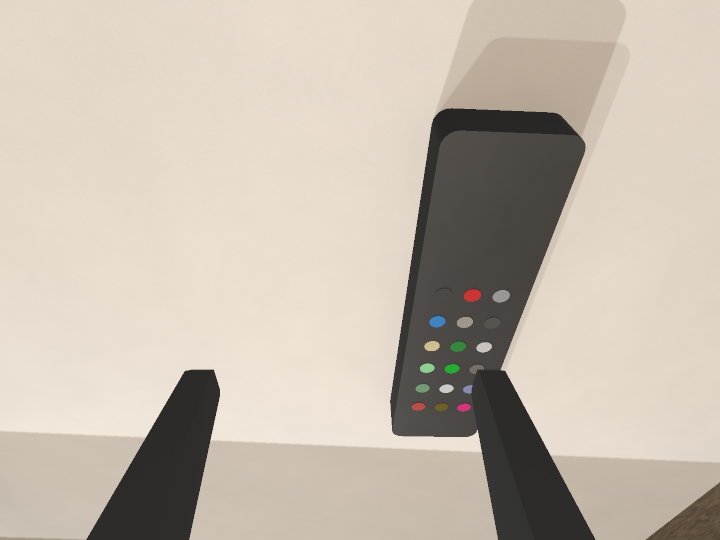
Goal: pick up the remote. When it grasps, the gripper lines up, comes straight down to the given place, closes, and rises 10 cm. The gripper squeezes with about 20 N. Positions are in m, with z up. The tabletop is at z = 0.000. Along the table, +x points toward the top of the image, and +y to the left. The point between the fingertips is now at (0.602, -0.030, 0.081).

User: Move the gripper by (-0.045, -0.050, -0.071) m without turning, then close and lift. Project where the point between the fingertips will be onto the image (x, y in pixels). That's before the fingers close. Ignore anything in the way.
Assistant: (460, 310)

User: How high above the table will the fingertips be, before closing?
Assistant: 0.010 m

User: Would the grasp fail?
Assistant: No.

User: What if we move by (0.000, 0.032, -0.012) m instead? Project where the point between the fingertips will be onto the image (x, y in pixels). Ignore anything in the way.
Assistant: (235, 346)

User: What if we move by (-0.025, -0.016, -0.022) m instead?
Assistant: (394, 371)

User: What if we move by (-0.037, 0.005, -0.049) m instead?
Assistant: (337, 336)

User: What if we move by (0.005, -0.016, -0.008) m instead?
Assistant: (402, 344)
